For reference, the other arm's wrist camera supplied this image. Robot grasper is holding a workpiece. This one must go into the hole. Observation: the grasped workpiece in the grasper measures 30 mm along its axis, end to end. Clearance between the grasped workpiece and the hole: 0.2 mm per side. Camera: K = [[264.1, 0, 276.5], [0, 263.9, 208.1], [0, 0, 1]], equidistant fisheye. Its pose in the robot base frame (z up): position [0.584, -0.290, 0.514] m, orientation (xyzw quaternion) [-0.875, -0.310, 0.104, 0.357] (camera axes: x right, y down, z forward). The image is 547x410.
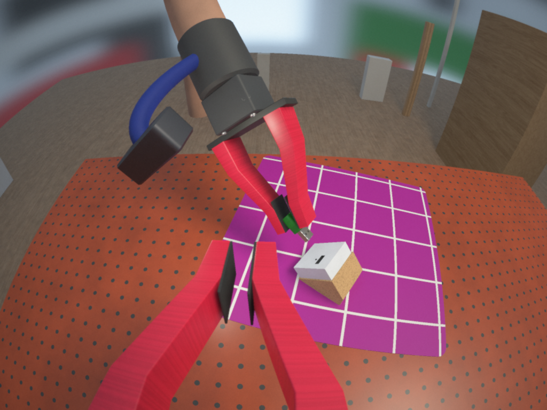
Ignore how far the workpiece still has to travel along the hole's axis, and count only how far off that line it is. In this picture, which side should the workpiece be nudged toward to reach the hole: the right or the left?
It should be nudged toward the left.
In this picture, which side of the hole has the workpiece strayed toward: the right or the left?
It has strayed toward the right.
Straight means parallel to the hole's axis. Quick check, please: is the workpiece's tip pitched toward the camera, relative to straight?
Yes
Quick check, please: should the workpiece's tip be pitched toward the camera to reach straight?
No
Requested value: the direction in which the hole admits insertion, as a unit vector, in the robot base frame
[0.69, 0.00, -0.72]
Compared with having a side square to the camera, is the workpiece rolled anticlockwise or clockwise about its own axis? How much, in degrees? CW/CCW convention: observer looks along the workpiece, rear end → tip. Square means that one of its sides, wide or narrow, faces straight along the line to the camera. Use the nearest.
Can't tell exactly from this view: somewhere between 40 degrees clockwise and 4 degrees clockwise. I'd look again from closer, or from another side.
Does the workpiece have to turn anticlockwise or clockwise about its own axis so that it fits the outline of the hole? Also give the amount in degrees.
Unclear from this view: probably between 30 degrees clockwise and 5 degrees anticlockwise. I'd look again from closer, or from another side.
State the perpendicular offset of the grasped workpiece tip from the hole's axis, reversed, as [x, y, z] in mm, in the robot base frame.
[-0.1, -2.3, -0.1]
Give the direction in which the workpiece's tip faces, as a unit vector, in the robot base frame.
[0.89, -0.01, -0.46]
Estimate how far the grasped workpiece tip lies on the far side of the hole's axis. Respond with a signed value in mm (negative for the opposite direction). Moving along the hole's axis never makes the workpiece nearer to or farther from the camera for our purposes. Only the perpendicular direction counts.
1.3
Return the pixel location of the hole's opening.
x=320, y=259
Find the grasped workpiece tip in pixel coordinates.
x=309, y=238
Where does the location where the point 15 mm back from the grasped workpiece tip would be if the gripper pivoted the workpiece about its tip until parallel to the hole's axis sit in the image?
x=301, y=225
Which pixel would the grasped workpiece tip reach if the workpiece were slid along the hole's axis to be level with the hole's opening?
x=321, y=258
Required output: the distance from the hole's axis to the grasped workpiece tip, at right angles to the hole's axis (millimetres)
2.4
